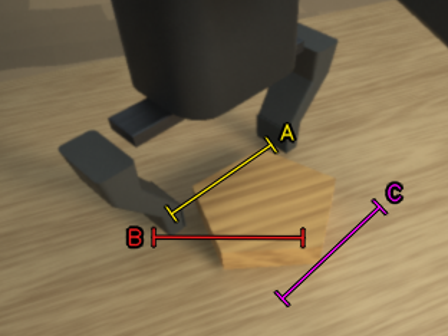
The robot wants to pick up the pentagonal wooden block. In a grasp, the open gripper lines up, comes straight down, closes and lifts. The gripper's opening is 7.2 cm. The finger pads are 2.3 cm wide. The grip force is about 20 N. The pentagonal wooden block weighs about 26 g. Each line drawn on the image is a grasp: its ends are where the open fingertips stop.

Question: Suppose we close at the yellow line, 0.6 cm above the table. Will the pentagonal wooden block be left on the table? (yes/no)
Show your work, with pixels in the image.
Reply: Open fingertips: (171, 213) and (271, 144)
Way in: clear.
The fingers overlap it by 0.6 cm from their tips.
Width at the pads: 5.1 cm
Once gripped, the pads press on it about 20° from head-on.
Weight: about 26 g
Center of mass: (266, 208), 2.7 cm horizontally from the middle of where it's gripped
The pads can hold that.
Answer: no
